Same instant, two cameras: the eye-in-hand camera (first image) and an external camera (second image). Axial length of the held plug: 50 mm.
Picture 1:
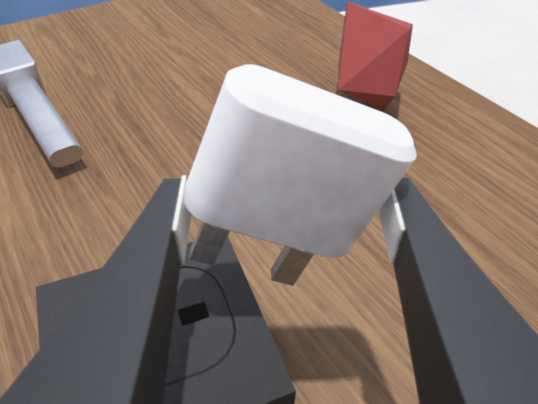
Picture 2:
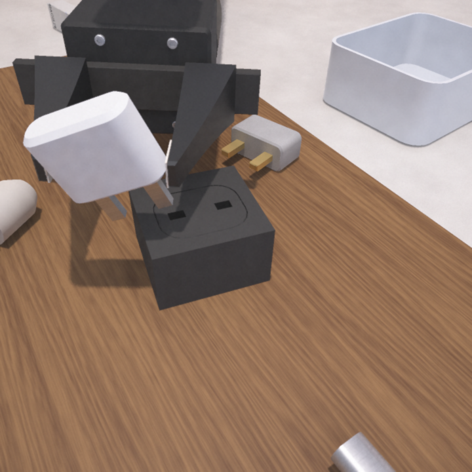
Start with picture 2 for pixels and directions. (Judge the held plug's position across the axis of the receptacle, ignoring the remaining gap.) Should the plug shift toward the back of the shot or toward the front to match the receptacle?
Toward the back

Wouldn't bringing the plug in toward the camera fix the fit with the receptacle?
No

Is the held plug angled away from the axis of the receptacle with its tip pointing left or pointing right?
Right

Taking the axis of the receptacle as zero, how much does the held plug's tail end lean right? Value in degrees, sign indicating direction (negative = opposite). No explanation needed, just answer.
-22.3

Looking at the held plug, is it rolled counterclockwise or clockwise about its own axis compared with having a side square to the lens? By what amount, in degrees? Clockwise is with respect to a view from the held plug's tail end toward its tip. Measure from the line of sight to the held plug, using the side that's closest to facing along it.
Clockwise, 32.6°

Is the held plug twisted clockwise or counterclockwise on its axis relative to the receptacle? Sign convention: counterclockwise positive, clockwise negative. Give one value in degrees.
-21.7

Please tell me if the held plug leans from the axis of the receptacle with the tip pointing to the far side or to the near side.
Far side

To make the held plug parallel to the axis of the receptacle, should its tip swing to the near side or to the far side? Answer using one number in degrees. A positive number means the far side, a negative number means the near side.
-2.5
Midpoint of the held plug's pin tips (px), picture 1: [242, 268]
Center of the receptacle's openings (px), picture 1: [151, 327]
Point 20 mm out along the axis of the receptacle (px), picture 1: [136, 281]
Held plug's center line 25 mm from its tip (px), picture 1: [279, 198]
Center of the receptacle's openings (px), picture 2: [200, 210]
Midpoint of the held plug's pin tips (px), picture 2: [143, 210]
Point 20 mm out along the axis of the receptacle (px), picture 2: [198, 173]
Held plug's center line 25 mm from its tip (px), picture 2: [111, 168]
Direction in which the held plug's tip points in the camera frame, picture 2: [0.35, 0.61, 0.71]
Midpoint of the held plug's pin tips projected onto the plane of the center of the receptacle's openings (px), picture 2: [145, 226]
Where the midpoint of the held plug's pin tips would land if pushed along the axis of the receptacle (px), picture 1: [243, 287]

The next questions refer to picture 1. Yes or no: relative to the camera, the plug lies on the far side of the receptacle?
Yes

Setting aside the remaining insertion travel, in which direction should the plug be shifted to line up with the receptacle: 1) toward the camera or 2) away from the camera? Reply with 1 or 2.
1
